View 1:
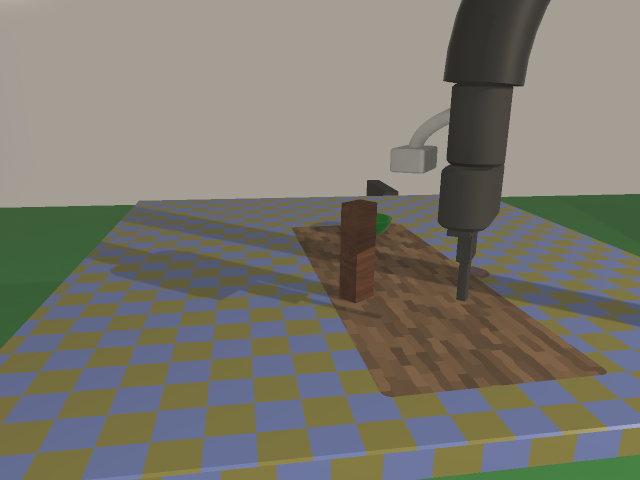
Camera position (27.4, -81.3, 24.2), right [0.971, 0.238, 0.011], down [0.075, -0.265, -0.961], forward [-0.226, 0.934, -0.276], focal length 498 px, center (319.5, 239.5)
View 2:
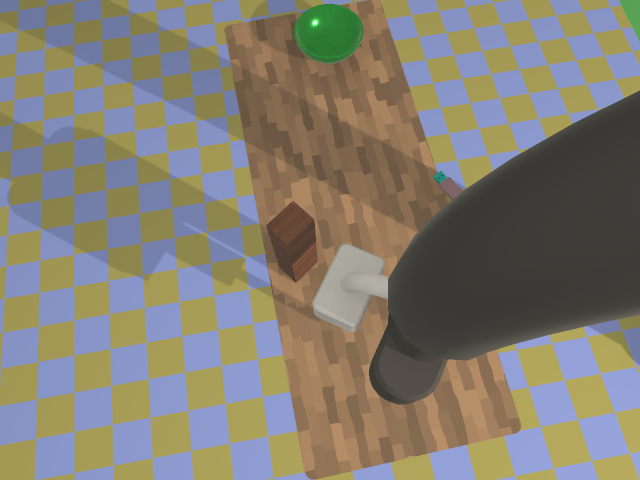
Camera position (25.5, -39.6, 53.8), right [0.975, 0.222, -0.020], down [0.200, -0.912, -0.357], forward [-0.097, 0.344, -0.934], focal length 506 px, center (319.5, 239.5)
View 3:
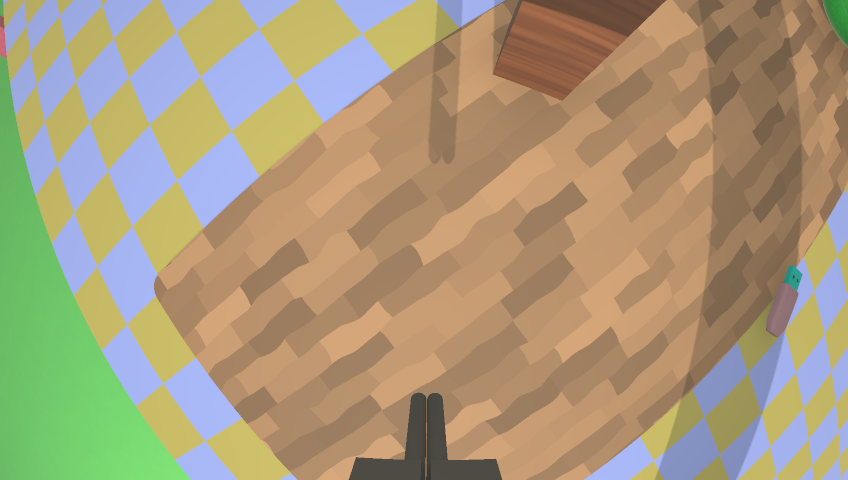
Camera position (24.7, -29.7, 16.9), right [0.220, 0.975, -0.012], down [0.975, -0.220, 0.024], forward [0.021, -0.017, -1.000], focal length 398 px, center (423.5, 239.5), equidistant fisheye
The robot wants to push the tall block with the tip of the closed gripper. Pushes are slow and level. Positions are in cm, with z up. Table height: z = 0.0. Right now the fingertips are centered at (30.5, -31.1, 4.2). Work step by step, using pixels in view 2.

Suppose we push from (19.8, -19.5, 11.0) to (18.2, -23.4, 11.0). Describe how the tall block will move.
Center of mass: (294, 245)
Path: (316, 195) to (289, 228)
The push is 11.0 cm up, and the edge of the base is 1.7 cm past the center of mass.
Tipping takes table friction over about 0.2, and most tables have more.
Answer: It starts to tip over.
